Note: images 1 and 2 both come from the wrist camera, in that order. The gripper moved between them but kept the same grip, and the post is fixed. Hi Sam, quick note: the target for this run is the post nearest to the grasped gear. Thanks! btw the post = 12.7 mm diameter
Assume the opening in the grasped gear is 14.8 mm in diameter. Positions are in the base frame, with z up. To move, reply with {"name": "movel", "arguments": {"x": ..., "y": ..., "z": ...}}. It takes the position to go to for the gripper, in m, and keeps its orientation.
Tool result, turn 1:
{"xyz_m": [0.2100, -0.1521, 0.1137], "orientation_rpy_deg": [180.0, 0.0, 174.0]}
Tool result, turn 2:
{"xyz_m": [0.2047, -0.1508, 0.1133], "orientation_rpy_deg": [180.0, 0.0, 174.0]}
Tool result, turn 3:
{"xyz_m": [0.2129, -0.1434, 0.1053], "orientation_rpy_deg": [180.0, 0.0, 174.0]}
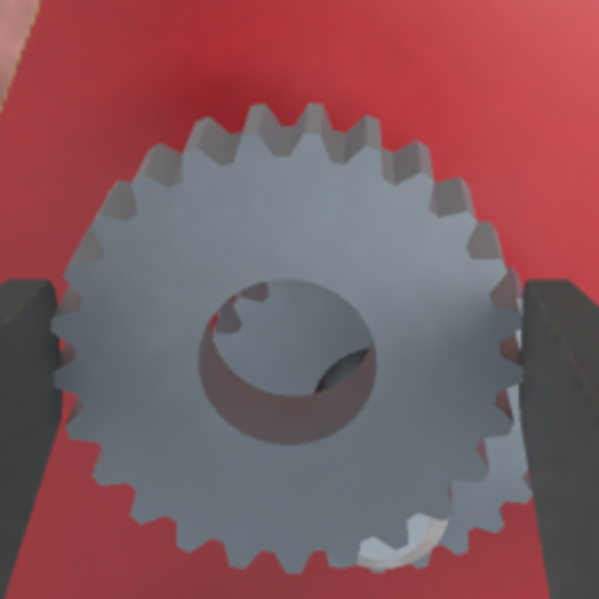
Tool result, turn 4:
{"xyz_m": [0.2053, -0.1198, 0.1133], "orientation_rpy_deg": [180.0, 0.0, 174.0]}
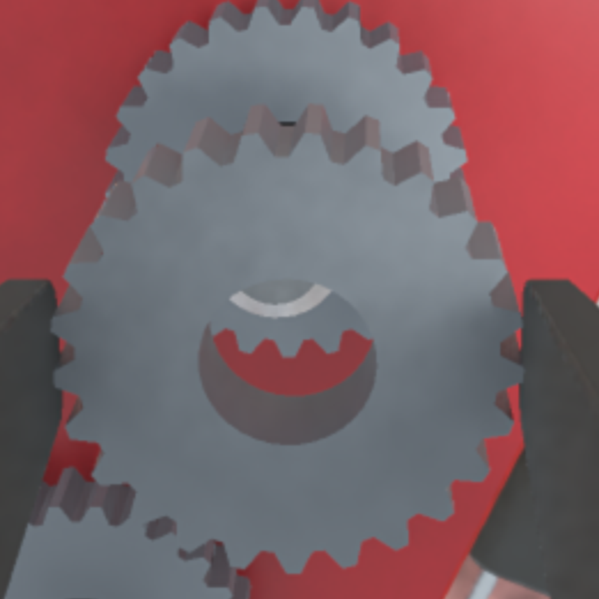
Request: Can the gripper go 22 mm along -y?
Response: {"name": "movel", "arguments": {"x": 0.2053, "y": -0.1418, "z": 0.1133}}
